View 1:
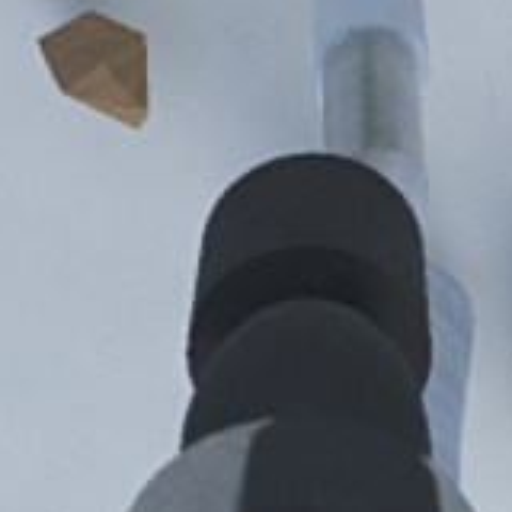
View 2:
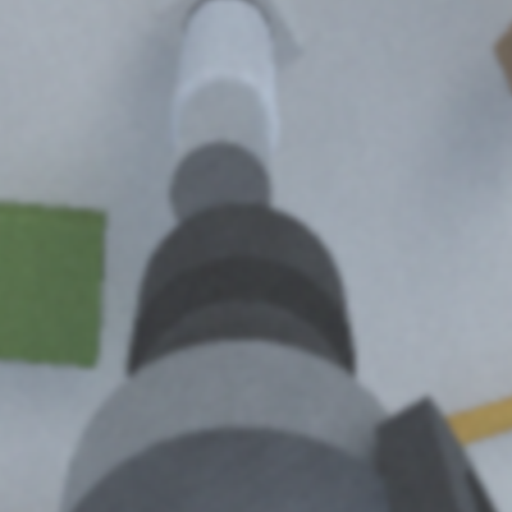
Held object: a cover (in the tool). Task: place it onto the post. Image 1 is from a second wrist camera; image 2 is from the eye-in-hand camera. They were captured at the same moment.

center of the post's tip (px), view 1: [374, 199]
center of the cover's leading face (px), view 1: [312, 255]
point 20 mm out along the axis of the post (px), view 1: [378, 303]
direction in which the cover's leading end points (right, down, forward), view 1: [0.06, -0.58, 0.81]
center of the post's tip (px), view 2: [220, 194]
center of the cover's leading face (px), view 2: [241, 307]
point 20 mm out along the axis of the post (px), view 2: [218, 252]
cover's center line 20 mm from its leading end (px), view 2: [241, 385]
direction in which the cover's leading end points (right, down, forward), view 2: [-0.01, -0.50, 0.87]
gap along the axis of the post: 16.7 mm
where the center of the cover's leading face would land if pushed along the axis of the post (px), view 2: [241, 255]
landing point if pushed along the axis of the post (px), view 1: [314, 172]

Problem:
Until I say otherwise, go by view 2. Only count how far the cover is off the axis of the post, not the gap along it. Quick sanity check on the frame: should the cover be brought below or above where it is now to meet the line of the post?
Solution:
Above

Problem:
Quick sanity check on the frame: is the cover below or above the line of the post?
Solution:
Below
